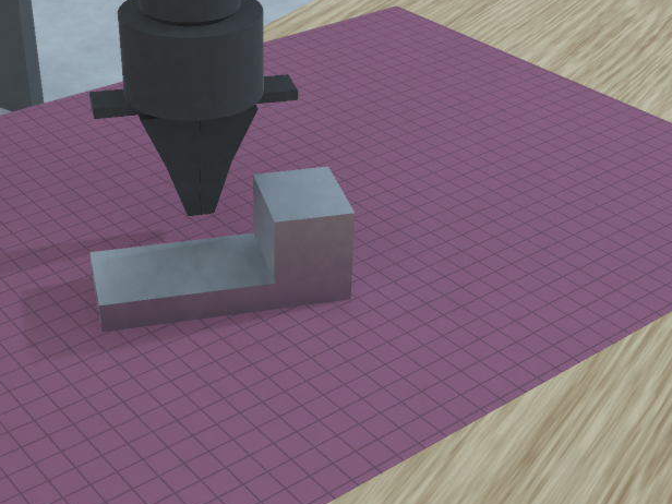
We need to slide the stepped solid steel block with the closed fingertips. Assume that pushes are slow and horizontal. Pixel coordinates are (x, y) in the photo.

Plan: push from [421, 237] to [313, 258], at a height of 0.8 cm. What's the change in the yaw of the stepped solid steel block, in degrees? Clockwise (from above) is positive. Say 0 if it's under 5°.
0
